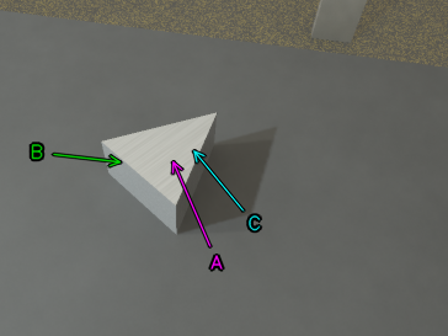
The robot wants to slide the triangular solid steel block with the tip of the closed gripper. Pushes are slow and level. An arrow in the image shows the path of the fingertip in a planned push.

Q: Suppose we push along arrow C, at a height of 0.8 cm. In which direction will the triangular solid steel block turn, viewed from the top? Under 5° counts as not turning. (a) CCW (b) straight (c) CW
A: a
